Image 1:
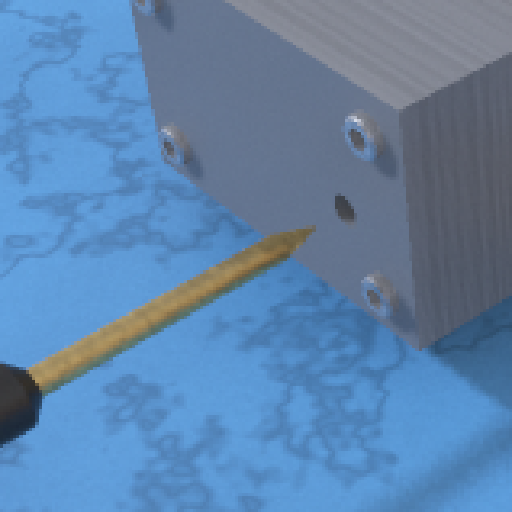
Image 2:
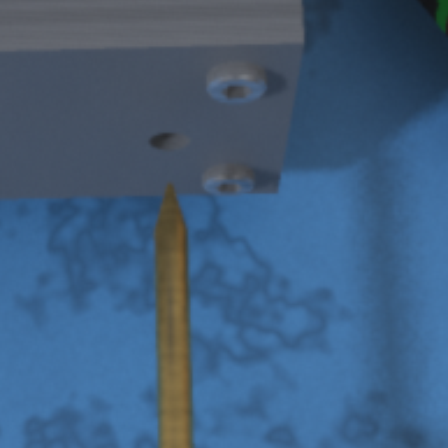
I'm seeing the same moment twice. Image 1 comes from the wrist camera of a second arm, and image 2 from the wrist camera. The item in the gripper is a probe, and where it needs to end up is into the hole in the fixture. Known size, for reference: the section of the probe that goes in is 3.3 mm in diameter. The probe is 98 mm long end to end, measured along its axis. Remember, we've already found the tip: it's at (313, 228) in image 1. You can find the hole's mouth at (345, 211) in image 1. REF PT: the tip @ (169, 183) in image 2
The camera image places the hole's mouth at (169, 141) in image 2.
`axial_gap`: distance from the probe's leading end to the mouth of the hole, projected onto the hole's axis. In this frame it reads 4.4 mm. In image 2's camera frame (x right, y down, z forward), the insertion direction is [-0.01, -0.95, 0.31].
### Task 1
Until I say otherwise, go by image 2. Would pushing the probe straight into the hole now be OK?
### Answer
Yes. It's lined up and straight, so guide it straight in.
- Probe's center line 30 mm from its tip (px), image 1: (85, 355)
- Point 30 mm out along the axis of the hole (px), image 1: (120, 334)
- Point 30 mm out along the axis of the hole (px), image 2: (175, 445)
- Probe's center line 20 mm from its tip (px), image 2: (174, 385)
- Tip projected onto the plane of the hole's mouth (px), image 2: (169, 141)
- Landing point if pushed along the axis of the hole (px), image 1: (344, 211)
